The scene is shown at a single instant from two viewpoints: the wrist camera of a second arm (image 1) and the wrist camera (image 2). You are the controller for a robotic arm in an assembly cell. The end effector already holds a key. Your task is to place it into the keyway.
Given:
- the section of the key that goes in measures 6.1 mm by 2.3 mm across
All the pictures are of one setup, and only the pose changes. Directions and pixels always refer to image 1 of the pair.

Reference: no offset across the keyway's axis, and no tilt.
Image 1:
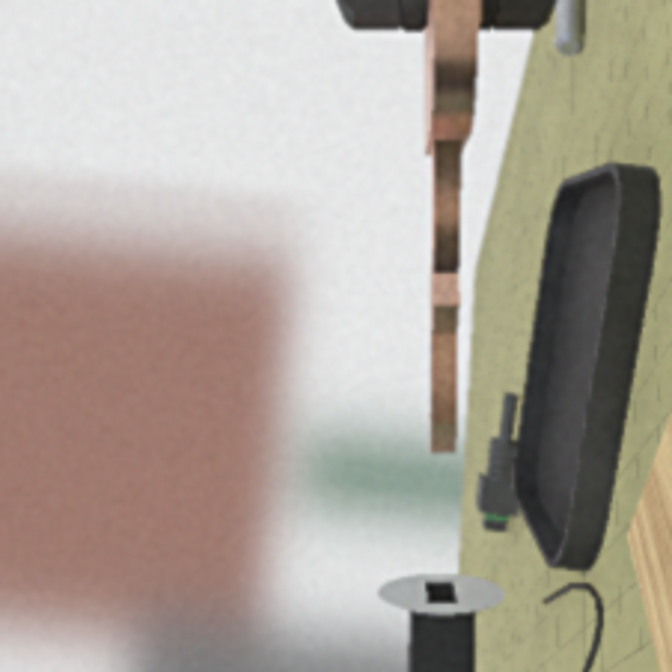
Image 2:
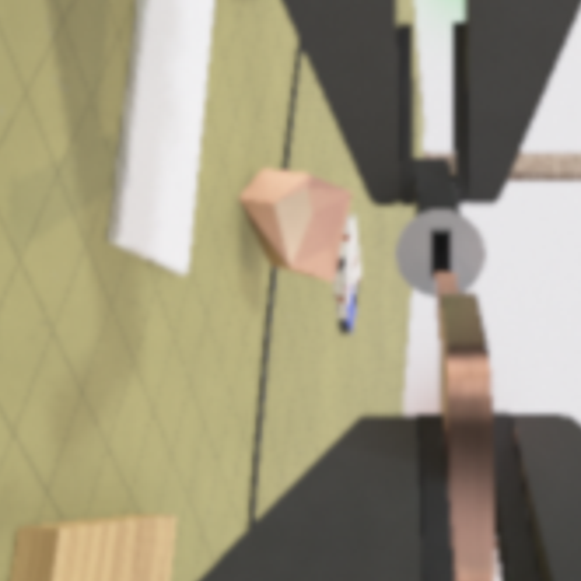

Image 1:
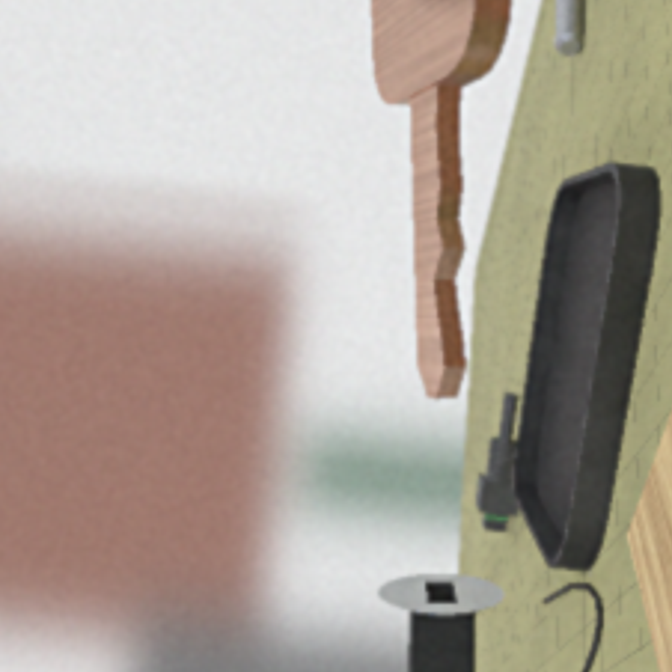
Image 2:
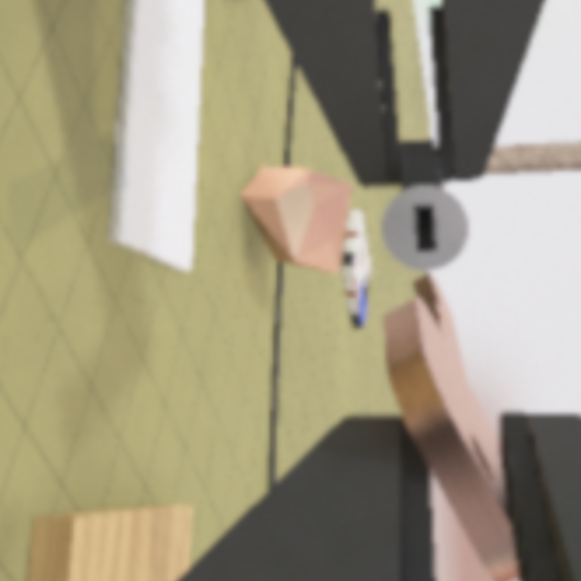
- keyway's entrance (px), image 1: (440, 592)
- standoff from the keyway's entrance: 18.4 mm

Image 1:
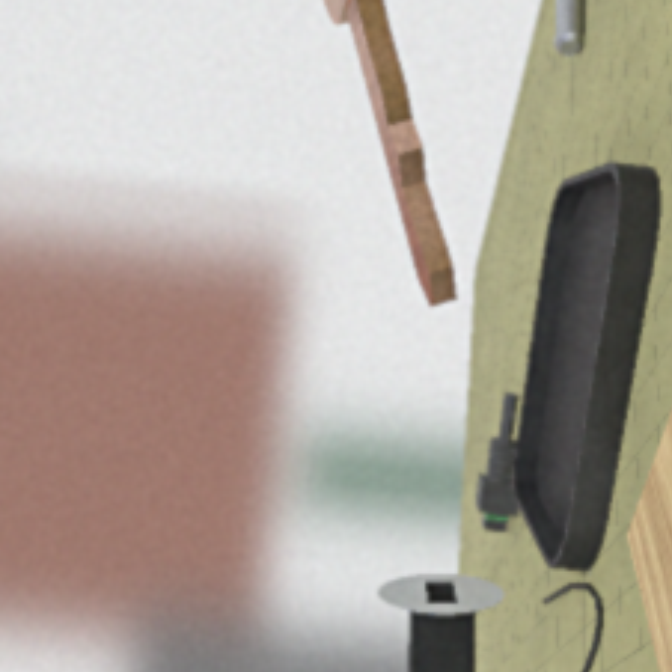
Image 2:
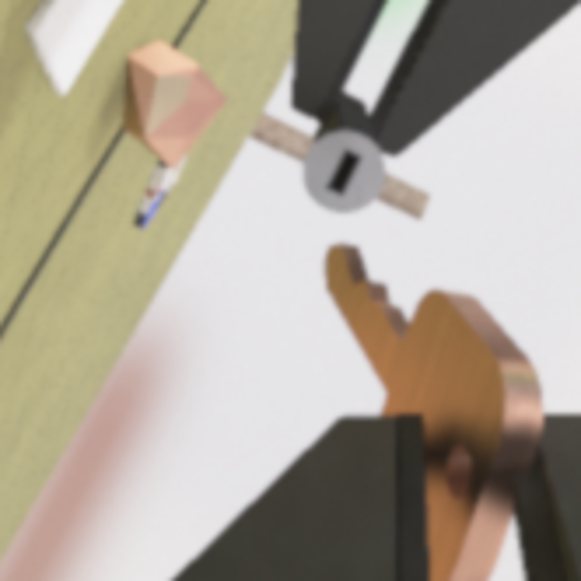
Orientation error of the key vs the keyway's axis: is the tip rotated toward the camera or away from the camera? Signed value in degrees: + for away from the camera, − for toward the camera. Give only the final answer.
2
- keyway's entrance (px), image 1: (440, 592)
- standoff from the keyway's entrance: 27.0 mm

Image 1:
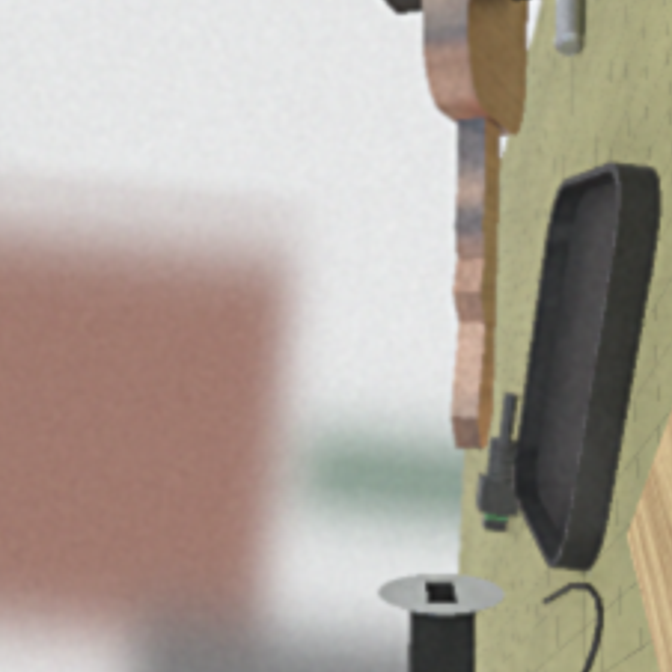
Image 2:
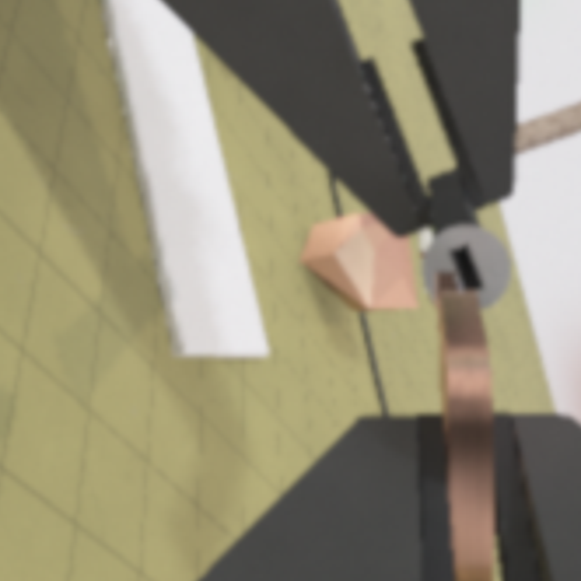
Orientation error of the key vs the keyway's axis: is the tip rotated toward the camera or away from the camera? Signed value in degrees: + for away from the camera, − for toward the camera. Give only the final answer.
0
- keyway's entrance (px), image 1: (440, 592)
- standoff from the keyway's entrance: 14.6 mm

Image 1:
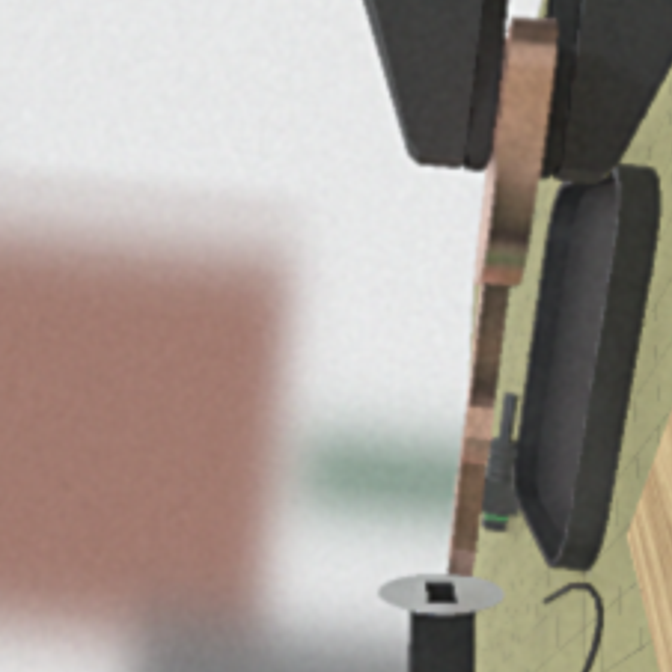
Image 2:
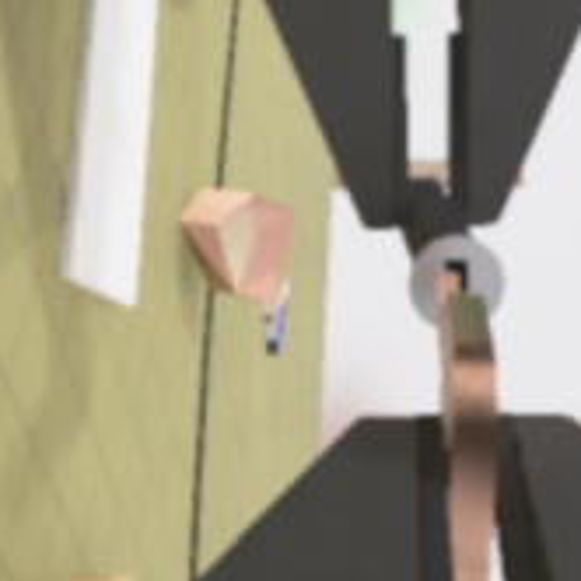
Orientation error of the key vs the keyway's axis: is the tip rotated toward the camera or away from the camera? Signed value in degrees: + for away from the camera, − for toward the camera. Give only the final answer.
-1
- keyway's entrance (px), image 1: (440, 592)
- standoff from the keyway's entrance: 2.0 mm
